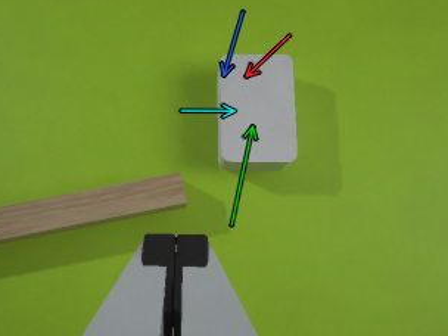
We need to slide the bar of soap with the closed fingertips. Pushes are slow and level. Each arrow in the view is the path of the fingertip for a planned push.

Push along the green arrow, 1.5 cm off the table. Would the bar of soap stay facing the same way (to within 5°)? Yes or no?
Yes
